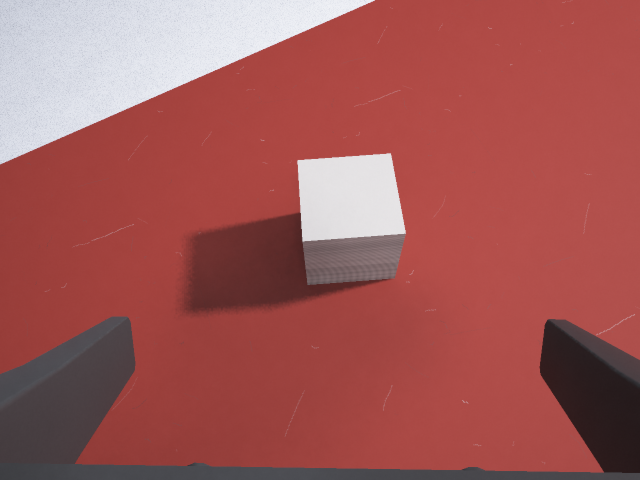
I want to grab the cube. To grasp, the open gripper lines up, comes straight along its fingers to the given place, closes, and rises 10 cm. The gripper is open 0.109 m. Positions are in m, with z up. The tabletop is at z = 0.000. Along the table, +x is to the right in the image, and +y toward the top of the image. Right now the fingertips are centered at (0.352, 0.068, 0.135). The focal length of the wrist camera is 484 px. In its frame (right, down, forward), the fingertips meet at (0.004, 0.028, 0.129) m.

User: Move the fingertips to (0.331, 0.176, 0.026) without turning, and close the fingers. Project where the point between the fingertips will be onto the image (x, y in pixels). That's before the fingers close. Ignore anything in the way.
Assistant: (295, 220)

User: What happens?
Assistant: A finger hits the cube on the way in.

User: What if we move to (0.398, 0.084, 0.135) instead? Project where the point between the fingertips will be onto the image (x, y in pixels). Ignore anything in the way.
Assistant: (496, 288)
